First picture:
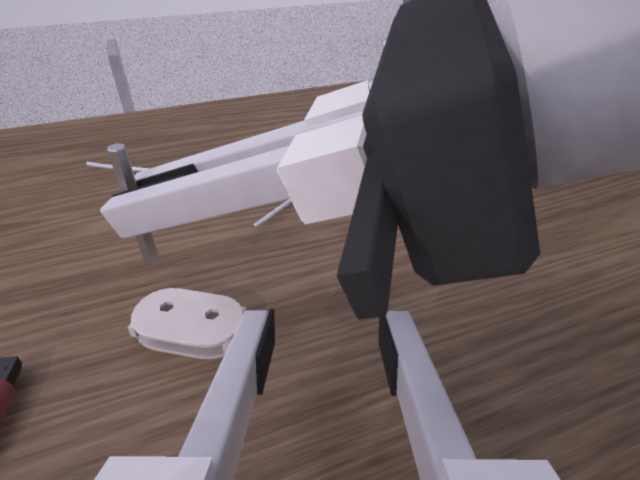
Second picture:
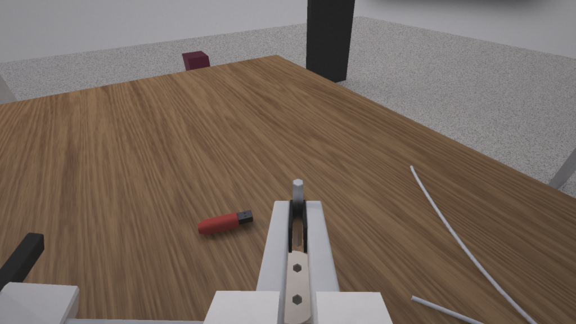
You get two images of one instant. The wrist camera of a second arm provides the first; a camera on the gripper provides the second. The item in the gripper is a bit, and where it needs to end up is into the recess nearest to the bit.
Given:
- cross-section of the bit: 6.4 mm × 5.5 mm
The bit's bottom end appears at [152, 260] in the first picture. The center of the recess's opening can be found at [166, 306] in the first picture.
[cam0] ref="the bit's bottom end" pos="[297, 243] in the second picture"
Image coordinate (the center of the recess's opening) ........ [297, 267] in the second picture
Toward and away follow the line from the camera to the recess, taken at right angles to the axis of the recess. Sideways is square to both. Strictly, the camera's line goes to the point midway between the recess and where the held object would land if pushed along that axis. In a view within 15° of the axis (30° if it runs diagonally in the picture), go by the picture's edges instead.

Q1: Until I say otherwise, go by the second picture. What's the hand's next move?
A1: It's lined up and straight, so push it straight in.
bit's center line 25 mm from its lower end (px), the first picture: [136, 210]
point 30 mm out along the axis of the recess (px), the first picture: [150, 256]
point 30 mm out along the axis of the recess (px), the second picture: [297, 240]
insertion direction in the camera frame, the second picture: [0.01, 0.80, 0.60]
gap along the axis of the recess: 28 mm
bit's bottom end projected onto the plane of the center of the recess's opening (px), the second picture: [297, 267]
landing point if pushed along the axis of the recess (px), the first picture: [166, 306]
